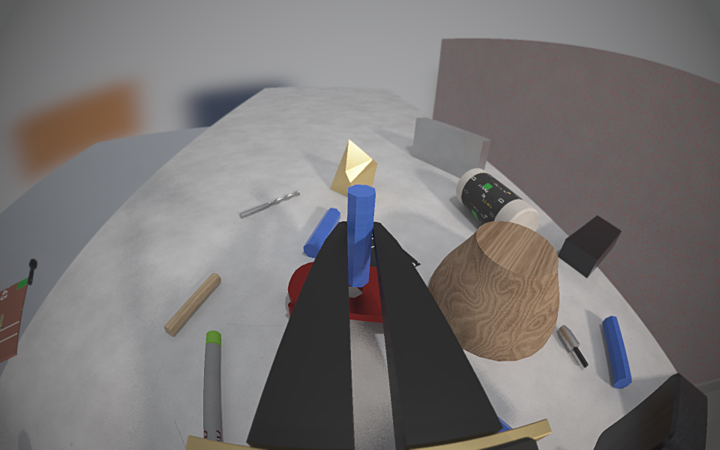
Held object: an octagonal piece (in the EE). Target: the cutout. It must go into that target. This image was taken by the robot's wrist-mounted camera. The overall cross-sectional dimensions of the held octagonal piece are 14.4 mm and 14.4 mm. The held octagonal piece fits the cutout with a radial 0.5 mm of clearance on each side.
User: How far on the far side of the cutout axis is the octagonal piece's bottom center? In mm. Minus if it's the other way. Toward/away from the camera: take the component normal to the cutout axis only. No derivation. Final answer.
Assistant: -0.2
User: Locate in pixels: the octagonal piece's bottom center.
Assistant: [356, 279]
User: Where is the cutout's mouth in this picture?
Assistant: [351, 288]
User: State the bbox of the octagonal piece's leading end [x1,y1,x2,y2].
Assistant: [345, 271, 368, 287]
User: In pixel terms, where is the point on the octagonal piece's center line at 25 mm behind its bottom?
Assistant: [358, 248]
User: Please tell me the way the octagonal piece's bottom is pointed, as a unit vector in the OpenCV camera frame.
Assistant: [-0.05, 0.84, 0.54]
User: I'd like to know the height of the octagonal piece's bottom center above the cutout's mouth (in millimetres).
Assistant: 9.3
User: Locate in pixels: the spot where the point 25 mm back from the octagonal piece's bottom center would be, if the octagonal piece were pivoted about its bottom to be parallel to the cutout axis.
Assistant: [358, 248]
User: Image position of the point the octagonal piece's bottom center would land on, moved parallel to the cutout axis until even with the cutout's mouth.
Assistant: [356, 289]
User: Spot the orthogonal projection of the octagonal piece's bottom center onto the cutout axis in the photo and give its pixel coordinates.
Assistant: [351, 278]
